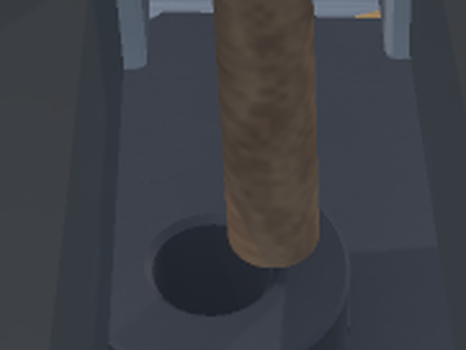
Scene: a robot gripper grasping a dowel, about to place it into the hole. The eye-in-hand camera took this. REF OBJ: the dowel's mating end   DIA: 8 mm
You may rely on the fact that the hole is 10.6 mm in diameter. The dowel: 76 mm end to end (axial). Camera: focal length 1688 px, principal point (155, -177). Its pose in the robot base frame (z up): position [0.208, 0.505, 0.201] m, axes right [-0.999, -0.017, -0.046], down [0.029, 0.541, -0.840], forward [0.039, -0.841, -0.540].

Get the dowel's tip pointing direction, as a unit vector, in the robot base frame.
[-0.02, 0.00, -1.00]
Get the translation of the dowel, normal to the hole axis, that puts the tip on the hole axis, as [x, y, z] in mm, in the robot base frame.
[5.5, 1.3, 0.0]
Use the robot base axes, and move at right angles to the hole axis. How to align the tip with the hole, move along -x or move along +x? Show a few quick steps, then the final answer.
Move right ≈ -5.5 mm, along [-1.00, 0.01, 0.00]
Move farther from the camera ≈ -1.4 mm, along [-0.01, -1.00, 0.00]
x: -5.5 × -1.0 + -1.4 × -0.01 = 5.5 mm
Answer: +x
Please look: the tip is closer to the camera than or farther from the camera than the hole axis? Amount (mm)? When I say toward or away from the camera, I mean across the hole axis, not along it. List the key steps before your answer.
Tip at (273, 239), hole at (211, 263)
Gap along the axis ≈ 1.4 mm
Pushed straight in, it lands at (274, 251)
Its miss has a component of 11.7 px farther from the camera
Scale that way ≈ 8.58 px/mm
Offset = 11.7 / 8.58 = 1.4 mm
Answer: farther, 1.4 mm
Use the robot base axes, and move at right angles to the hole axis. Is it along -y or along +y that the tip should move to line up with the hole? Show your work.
Move right ≈ -5.5 mm, along [-1.00, 0.01, 0.00]
Move farther from the camera ≈ -1.4 mm, along [-0.01, -1.00, 0.00]
y: -5.5 × 0.01 + -1.4 × -1.0 = 1.3 mm
Answer: +y
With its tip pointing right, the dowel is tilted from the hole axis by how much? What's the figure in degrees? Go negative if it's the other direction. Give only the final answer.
1
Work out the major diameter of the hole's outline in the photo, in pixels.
120 px
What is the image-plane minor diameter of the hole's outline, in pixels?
91 px
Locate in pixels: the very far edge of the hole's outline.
(211, 219)
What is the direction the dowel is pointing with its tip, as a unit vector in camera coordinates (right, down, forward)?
[0.07, 0.84, 0.54]
